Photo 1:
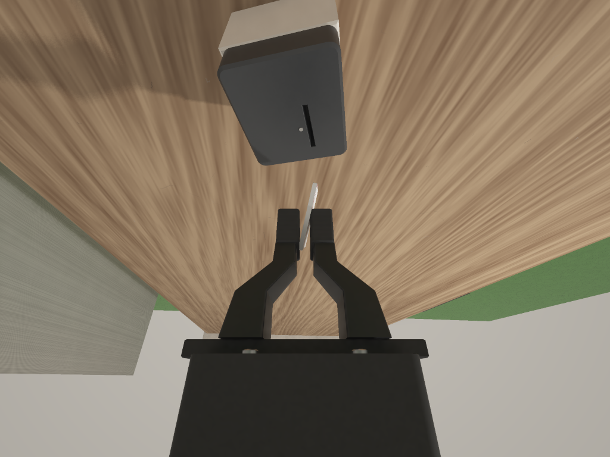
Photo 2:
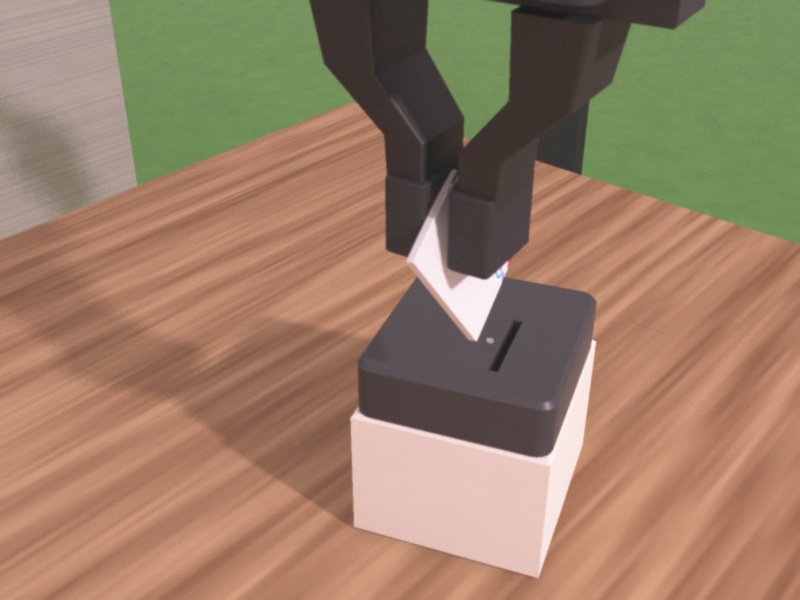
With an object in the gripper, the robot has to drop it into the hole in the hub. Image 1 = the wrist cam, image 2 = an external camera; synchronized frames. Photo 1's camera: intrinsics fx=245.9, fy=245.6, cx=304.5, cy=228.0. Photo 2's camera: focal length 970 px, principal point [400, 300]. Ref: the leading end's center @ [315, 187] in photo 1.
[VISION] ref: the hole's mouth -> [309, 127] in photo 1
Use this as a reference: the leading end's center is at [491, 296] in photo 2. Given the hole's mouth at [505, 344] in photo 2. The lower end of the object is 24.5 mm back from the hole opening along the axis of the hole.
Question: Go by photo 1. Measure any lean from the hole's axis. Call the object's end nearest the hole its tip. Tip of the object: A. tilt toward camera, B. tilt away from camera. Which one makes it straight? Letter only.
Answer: B
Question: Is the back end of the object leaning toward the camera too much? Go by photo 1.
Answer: No
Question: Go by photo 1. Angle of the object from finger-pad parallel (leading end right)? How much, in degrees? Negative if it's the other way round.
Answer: 13
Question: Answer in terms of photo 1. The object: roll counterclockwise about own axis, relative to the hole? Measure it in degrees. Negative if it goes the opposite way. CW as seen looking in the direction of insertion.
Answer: -11
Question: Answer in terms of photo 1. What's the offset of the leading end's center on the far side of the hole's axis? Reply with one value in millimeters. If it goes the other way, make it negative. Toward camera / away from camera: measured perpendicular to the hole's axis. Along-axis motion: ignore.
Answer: 17.0
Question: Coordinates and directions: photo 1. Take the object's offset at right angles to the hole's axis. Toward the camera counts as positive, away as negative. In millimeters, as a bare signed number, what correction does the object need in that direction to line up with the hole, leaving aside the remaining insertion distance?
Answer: 17.0
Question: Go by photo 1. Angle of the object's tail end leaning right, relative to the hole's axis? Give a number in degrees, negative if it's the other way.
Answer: -14
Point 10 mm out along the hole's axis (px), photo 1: [309, 141]
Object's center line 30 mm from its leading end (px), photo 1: [302, 244]
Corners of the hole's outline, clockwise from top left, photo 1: [302, 105], [307, 104], [315, 146], [311, 147]
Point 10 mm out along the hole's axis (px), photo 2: [507, 312]
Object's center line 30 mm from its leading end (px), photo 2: [436, 220]
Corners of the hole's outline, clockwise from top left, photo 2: [513, 319], [522, 321], [497, 371], [487, 369]
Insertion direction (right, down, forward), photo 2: [0.00, 0.85, 0.53]
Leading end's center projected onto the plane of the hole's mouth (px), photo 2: [486, 381]
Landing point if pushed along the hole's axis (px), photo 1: [314, 153]
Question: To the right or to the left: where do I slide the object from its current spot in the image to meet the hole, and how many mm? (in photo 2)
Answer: To the right, 4.1 mm
